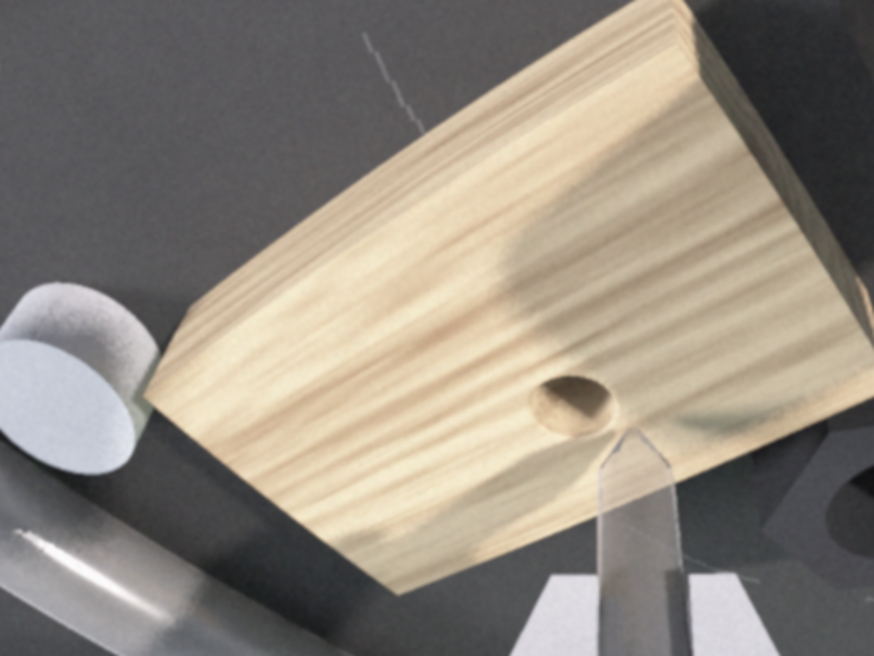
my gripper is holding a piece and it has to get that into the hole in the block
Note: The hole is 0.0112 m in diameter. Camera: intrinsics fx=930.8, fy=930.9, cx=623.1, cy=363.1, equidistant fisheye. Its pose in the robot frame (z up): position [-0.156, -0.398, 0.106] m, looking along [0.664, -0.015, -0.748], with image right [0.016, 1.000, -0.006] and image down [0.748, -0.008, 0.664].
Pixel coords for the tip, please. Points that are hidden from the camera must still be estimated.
[633, 434]

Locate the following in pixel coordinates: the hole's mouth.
[572, 409]

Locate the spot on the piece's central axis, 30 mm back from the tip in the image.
[642, 616]

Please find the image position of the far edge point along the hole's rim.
[572, 439]

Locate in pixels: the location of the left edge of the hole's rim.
[529, 407]

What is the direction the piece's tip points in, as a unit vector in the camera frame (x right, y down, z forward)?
[-0.02, -0.57, 0.82]

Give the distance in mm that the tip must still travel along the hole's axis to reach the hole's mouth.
3.2 mm

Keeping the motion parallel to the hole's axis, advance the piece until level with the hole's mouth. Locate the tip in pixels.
[633, 416]

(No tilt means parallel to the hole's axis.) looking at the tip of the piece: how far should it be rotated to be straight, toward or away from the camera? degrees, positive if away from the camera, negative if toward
-7°

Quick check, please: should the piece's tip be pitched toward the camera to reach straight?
Yes

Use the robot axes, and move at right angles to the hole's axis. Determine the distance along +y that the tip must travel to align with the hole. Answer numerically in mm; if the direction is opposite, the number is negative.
-7.8

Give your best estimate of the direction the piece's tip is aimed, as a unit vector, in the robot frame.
[0.12, -0.03, -0.99]

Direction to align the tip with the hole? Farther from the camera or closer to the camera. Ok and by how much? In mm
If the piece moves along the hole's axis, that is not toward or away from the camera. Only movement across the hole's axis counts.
Closer, 0.9 mm

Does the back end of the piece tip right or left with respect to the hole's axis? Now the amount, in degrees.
Right, 1°

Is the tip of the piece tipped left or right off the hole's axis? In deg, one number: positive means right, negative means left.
-1

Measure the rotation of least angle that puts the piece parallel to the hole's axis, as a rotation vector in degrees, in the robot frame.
[2, 7, 0]

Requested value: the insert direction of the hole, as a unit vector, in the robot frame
[0.00, 0.00, -1.00]
